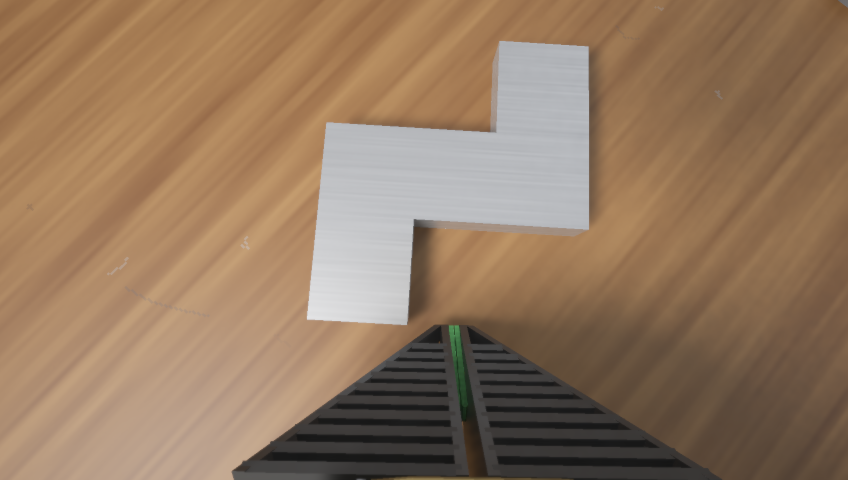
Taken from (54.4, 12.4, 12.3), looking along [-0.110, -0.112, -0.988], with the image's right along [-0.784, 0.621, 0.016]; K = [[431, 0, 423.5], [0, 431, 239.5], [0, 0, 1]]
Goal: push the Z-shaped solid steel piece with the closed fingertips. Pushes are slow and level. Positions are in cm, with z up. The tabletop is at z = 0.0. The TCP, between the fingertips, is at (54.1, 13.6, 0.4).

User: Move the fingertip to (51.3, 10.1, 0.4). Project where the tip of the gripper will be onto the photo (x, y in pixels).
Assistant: (451, 173)

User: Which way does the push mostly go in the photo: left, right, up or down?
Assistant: up

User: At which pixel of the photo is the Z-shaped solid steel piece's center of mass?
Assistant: (454, 181)

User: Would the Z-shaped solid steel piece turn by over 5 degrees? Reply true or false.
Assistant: false
